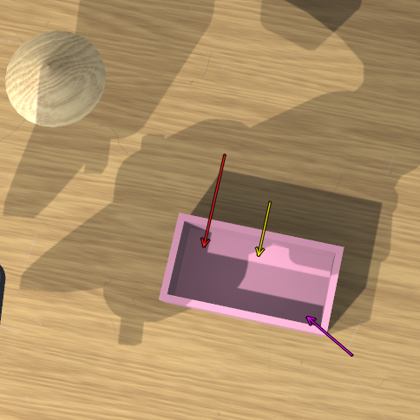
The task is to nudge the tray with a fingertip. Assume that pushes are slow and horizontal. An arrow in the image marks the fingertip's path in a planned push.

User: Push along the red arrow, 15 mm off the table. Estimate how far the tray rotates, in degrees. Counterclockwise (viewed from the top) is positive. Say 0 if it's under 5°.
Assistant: 21
